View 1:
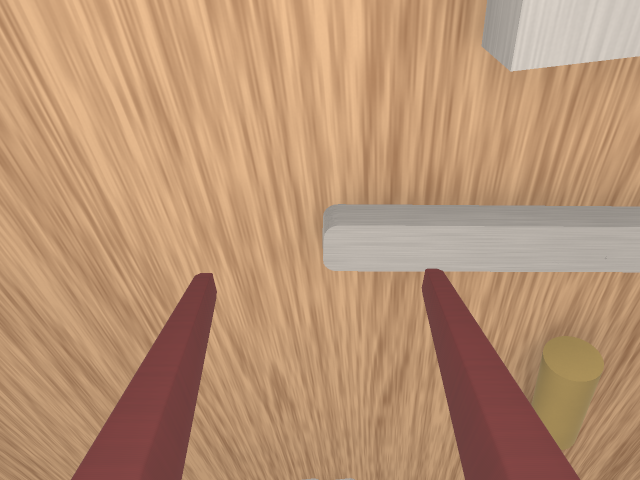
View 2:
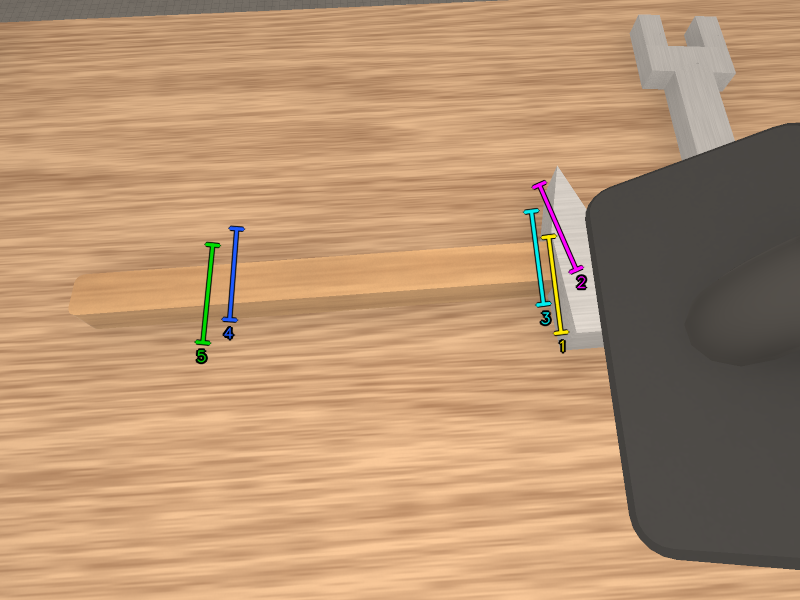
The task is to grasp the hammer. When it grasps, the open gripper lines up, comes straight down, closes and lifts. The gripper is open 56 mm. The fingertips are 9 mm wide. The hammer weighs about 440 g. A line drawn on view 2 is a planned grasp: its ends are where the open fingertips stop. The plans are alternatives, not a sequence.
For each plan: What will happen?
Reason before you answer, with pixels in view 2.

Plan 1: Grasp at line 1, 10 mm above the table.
Open fingertips: (561, 332) and (548, 236)
Way in: a finger hits the hammer at (563, 221).
Answer: A finger hits the hammer on the way in.

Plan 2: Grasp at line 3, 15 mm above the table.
Open fingertips: (543, 304) and (531, 211)
Way in: clear.
The fingers overlap it by 4 mm from their tips.
Width at the pads: 24 mm
Once gripped, the pads press on it head-on.
Weight: about 440 g
Center of mass: (538, 271), 2 mm horizontally from the middle of where it's gripped
The pads can hold that.
Answer: It's held firmly, and lifts cleanly.
